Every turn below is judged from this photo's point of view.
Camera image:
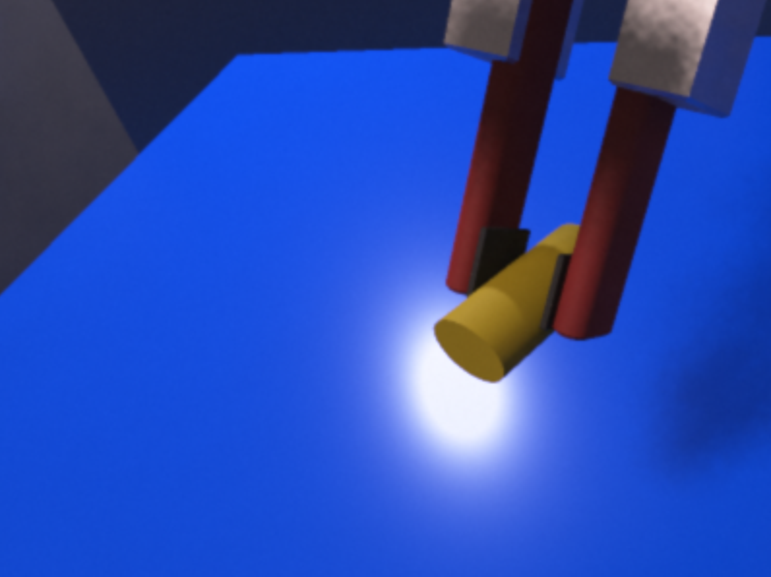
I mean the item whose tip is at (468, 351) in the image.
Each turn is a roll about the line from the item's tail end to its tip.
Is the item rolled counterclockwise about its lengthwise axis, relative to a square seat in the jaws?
no

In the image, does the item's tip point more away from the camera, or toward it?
toward

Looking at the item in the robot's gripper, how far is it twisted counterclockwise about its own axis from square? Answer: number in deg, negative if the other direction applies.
-15
